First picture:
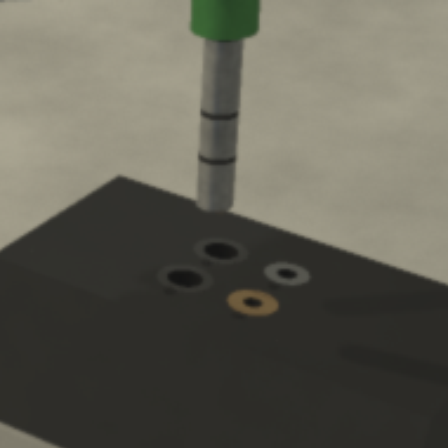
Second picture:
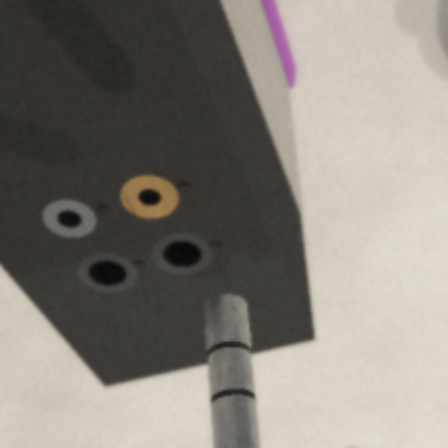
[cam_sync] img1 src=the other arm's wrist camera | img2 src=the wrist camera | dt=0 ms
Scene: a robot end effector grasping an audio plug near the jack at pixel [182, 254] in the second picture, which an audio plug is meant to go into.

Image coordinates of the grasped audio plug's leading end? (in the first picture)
(214, 208)
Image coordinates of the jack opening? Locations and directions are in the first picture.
(185, 278)
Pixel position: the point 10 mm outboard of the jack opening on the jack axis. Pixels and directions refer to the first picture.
(191, 229)
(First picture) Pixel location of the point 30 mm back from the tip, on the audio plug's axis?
(224, 29)
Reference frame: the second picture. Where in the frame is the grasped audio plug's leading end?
(224, 301)
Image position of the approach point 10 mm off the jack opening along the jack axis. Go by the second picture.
(181, 298)
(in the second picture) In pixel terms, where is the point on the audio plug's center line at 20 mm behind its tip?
(235, 422)
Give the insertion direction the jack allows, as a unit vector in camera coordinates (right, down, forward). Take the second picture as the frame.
[-0.06, -0.79, 0.61]
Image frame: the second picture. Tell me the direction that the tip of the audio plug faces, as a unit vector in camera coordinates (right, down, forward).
[-0.10, -0.83, 0.54]
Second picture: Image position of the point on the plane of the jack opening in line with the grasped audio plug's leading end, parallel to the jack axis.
(221, 204)
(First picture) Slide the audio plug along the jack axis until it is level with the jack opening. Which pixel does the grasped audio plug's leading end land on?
(199, 315)
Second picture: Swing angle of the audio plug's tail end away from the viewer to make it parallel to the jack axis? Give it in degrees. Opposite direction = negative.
-4
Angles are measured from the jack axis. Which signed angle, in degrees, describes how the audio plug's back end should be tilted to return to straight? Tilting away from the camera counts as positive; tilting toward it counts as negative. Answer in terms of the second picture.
-4°
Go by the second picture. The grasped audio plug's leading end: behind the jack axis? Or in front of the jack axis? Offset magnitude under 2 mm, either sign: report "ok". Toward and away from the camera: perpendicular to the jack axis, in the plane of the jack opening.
In front
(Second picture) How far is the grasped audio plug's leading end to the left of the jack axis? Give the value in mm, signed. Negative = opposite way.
-6.7
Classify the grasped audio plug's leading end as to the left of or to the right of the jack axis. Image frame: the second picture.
Right
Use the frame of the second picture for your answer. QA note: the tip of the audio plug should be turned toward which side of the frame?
Right
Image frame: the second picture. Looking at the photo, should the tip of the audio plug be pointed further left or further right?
It should be pointed further right.
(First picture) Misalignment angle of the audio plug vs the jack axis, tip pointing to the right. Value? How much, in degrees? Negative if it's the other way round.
5
